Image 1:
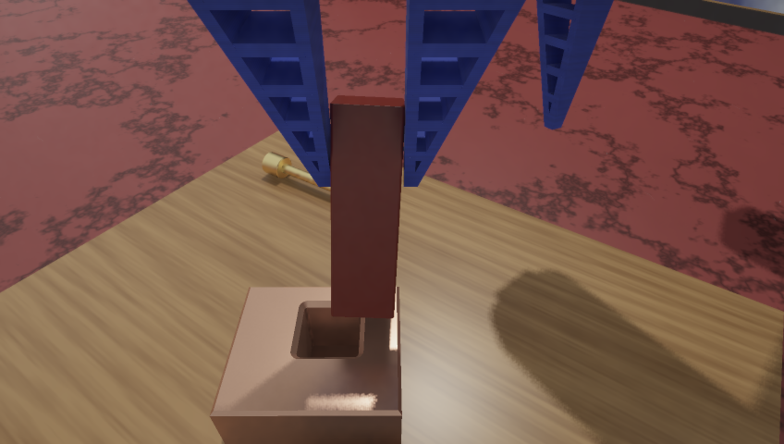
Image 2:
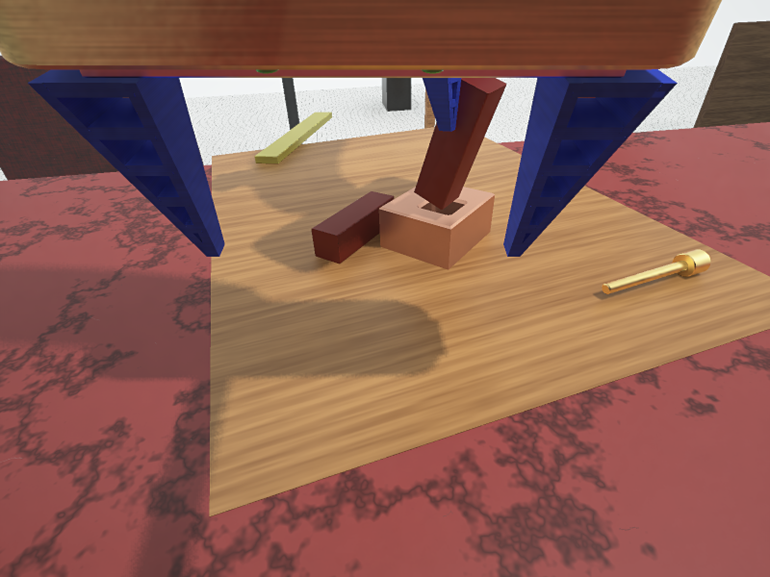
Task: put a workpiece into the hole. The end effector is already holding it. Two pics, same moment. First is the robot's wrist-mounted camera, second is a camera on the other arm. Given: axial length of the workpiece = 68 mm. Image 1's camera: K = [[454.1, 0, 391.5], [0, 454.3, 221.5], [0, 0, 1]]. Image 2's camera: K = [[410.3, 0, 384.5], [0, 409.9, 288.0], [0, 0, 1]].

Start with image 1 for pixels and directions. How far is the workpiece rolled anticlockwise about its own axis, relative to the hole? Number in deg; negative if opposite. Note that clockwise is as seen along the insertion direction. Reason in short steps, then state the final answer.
Across its lower end, its midline runs from [334, 299] to [393, 302]
Matched to the hole, that would run from [334, 299] to [393, 301]
So it's rolled about 0°
Answer: 0
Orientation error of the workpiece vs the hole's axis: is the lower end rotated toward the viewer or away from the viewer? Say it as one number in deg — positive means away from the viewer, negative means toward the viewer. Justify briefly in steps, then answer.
If it were straight, the workpiece would be seen about 39° from end-on
It's seen about 58° from end-on
Its top leans 58 - 39 = 19° away from the viewer, so its lower end points toward the viewer
Answer: -19
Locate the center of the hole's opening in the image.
[329, 328]
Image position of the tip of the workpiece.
[364, 300]
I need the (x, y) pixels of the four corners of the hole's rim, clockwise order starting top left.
[304, 304], [361, 304], [358, 354], [295, 354]
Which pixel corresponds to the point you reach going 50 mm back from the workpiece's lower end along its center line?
[367, 161]
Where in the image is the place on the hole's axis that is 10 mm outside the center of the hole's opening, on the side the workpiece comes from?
[327, 310]
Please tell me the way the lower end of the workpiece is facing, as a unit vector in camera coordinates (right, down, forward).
[-0.05, 0.93, 0.37]
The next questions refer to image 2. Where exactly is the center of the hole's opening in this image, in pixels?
[442, 204]
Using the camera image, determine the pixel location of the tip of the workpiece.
[436, 194]
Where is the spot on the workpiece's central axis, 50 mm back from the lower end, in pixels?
[466, 115]
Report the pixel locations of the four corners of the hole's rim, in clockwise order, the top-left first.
[418, 206], [436, 194], [465, 202], [448, 214]
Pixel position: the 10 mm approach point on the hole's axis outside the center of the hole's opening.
[443, 189]
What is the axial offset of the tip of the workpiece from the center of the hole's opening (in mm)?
11.8 mm
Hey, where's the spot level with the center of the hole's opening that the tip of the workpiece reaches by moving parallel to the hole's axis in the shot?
[436, 212]
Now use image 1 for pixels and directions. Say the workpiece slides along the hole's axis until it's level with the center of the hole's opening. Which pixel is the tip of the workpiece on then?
[365, 321]
